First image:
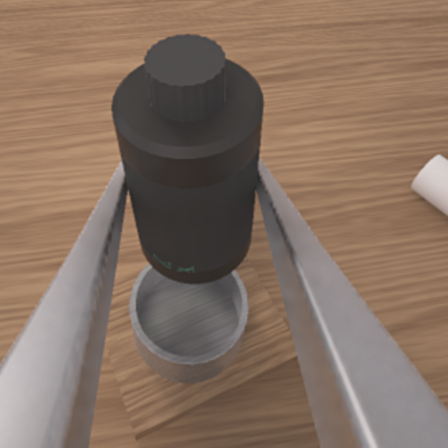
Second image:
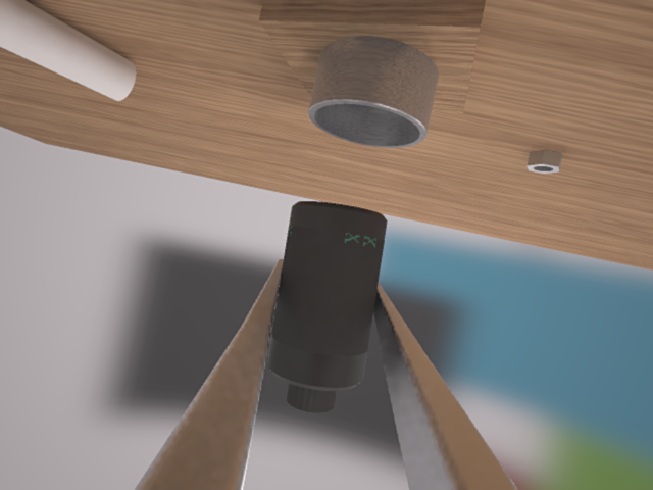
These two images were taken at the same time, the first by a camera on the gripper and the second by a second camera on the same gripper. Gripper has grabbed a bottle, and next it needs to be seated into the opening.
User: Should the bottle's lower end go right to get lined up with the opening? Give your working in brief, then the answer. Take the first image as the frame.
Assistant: Leading end at (195, 234), opening at (189, 300)
Gap along the axis ≈ 32.5 mm
Pushed straight in, it lands at (193, 276)
Its miss has a component of 3.9 px right
Scale that way ≈ 2.5 px/mm
Offset = 3.9 / 2.5 = 1.6 mm
So: No

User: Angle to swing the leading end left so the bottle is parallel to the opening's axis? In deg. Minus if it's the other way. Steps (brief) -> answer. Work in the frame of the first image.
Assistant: Leading end at (195, 234)
50 mm back along its center line: (189, 142)
If it were straight, that would be at (199, 142)
The difference has a component of 9.3 px left
At about 3.47 px/mm, that's 9.3 / 3.47 = 2.7 mm
Its rear end leans asin(2.7 / 50) = 3° that way, so its leading end points right
So: 3

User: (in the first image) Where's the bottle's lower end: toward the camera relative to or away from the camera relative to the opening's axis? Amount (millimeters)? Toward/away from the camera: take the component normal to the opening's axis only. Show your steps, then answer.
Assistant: The first image: leading end at (195, 234), opening at (189, 300)
The second image: leading end at (340, 209), opening at (366, 127)
Let g be the gap along the axis, d the offset away from the first image's camera, and s the offset to the right in the first image
s ≈ 1.6 mm
In the first image it looks 22.7 mm out along the axis: 0.41 g + 0.91 d - 0.01 s = 22.7
In the second image it looks 33.9 mm out along the axis: 0.94 g + 0.32 d - 0.07 s = 33.9
Solving: g = 32.7 mm, d = 10.2 mm
So: Away, 10.2 mm
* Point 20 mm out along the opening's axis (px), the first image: (189, 277)
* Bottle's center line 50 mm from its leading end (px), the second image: (321, 328)
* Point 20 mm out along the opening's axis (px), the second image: (355, 177)
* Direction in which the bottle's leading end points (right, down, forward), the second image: [0.15, -0.99, 0.01]
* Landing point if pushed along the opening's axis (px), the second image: (356, 133)

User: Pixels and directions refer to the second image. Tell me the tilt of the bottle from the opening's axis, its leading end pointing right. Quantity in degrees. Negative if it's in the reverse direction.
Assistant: -3
